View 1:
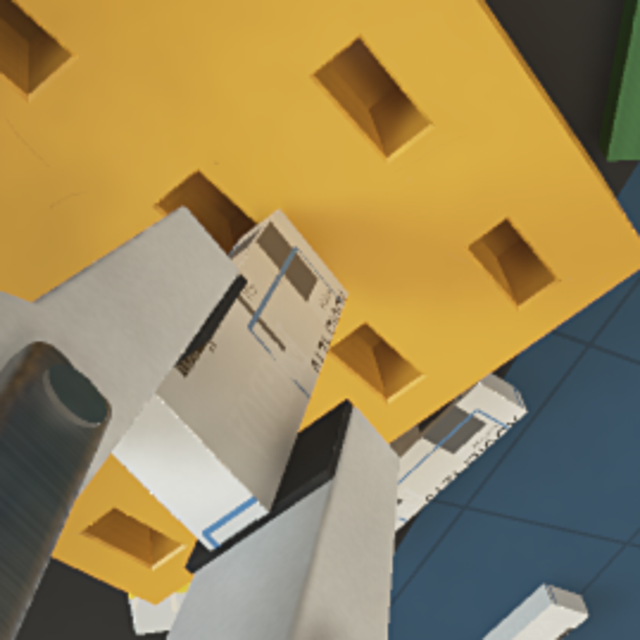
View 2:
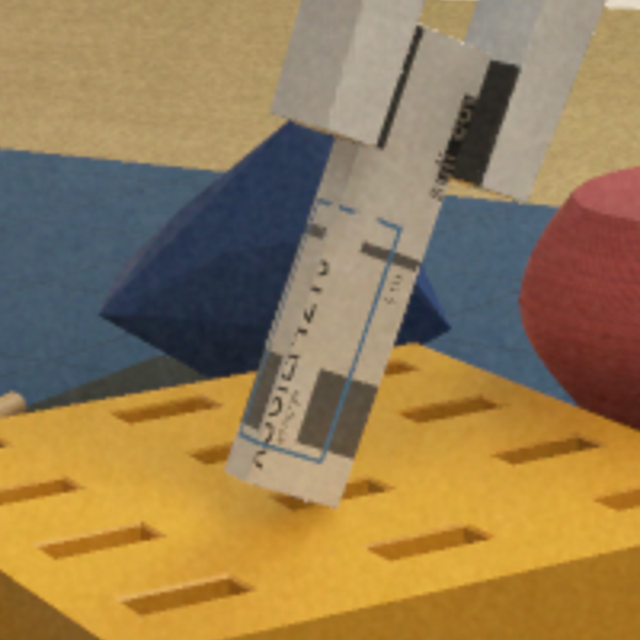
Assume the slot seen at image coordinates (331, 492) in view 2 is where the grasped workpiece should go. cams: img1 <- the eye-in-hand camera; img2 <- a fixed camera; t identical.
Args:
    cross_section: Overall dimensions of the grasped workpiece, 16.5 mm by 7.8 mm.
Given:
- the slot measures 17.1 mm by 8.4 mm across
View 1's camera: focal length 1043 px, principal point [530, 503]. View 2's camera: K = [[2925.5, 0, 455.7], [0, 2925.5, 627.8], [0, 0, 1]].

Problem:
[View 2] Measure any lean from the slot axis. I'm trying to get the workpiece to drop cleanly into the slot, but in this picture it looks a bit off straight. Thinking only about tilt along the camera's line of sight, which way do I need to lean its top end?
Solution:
Toward the camera
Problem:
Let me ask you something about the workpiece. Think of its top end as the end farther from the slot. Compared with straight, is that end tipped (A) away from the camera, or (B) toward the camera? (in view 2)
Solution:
A
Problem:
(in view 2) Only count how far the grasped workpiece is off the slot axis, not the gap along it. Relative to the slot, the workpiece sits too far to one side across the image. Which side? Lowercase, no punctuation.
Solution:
left
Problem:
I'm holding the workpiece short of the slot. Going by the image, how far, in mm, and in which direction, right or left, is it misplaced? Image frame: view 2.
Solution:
7.8 mm, left
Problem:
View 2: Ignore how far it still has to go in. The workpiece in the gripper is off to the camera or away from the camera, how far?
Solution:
To the camera, 9.2 mm.
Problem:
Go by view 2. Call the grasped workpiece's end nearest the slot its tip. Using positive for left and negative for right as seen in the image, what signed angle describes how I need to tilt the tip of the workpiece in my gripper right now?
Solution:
-22°
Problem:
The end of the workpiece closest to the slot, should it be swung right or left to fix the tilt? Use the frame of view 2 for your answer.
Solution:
It should be swung right.
